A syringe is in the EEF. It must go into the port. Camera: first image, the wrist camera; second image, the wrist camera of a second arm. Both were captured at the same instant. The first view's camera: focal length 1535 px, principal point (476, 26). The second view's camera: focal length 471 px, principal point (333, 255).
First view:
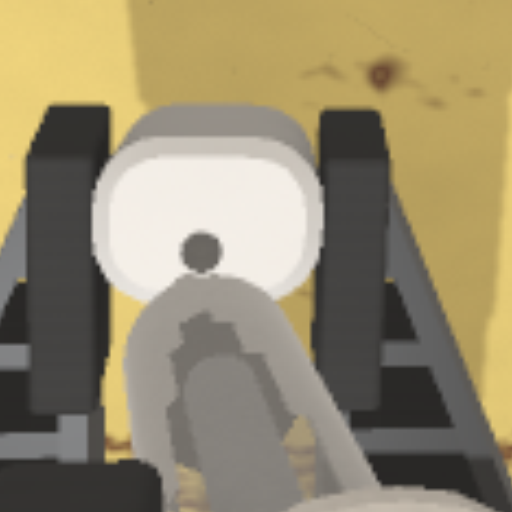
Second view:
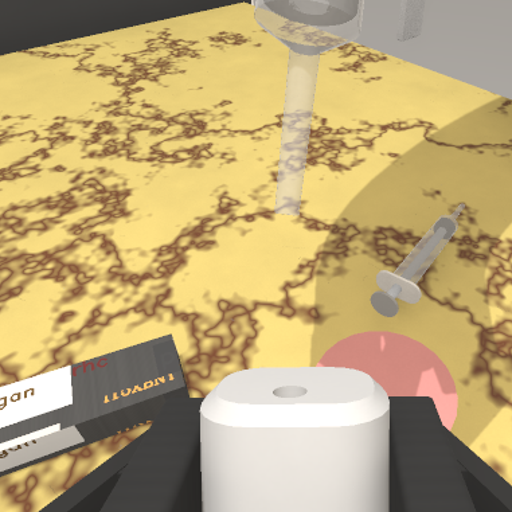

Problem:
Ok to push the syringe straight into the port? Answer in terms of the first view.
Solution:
Not yet. Tilt the syringe's tail end 7° left, pivoting on its tip. Shift the syringe 1.3 mm down in the image. Then guide it straight in.
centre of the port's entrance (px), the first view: (201, 252)
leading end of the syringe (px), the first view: (187, 290)
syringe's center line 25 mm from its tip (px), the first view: (212, 364)
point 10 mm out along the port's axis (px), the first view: (197, 273)
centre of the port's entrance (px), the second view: (289, 391)
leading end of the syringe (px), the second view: (286, 214)
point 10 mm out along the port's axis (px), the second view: (289, 314)
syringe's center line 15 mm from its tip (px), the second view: (299, 95)
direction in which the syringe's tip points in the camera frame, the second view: [-0.12, 0.99, 0.06]
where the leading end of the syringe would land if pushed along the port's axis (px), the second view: (288, 387)
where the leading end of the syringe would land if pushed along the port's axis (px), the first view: (198, 239)

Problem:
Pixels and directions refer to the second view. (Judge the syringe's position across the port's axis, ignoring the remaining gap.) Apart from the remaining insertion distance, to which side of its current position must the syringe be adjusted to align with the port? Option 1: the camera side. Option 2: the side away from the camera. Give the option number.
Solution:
1

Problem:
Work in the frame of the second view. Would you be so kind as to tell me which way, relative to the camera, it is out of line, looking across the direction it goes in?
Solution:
Away from the camera

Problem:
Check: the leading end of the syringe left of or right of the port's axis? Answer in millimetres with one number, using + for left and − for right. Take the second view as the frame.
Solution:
+0.2
